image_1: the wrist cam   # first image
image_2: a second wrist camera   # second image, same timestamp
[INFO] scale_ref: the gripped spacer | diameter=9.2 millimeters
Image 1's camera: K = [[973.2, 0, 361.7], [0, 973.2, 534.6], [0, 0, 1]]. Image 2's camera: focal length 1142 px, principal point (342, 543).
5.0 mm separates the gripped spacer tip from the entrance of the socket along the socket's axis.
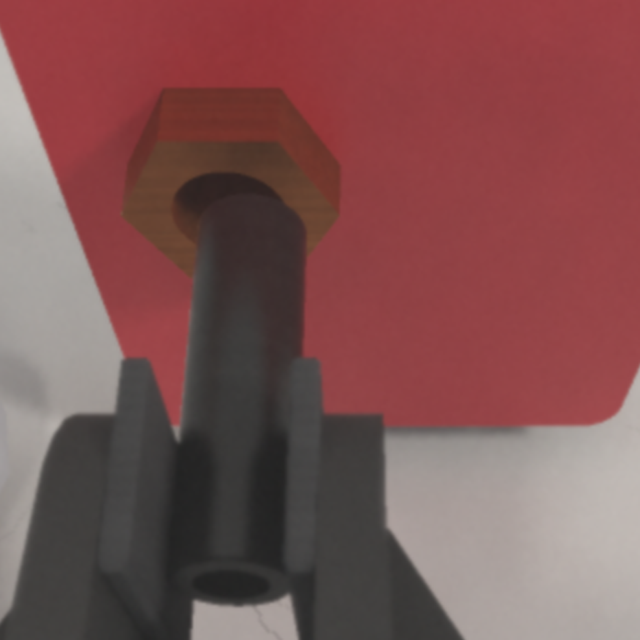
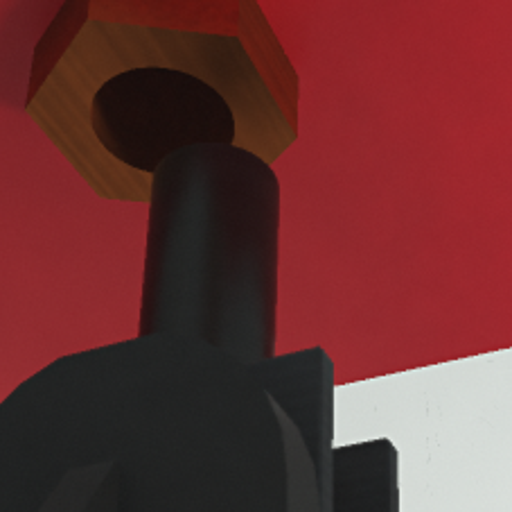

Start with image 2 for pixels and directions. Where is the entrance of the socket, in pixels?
(163, 124)

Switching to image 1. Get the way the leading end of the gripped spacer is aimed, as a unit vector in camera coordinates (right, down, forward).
[0.00, -0.91, 0.42]

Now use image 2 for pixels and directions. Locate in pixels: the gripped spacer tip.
(216, 189)

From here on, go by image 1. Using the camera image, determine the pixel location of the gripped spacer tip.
(252, 234)

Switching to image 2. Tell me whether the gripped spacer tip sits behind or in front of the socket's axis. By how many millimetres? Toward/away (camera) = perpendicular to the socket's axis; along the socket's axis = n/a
behind, 0.5 mm

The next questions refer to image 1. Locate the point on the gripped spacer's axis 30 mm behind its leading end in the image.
(233, 559)

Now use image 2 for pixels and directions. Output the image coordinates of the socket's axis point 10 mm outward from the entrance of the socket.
(153, 233)

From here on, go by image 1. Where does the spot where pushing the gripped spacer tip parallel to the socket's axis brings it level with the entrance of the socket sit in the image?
(255, 188)

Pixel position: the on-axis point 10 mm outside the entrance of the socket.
(223, 305)

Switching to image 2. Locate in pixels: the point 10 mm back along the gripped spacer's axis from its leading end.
(209, 303)

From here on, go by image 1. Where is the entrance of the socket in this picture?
(230, 215)

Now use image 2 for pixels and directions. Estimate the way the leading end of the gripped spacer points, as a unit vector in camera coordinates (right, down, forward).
[0.00, -0.91, 0.42]

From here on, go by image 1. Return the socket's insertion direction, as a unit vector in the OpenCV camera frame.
[0.00, -0.91, 0.42]

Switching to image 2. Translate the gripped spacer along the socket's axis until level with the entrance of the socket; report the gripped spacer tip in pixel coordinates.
(219, 136)

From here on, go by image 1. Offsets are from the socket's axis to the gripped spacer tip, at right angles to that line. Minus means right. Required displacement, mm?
2.0 mm

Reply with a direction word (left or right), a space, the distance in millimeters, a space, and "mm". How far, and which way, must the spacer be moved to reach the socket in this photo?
left 2.0 mm

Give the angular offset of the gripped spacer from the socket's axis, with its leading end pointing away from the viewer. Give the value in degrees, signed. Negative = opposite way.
0
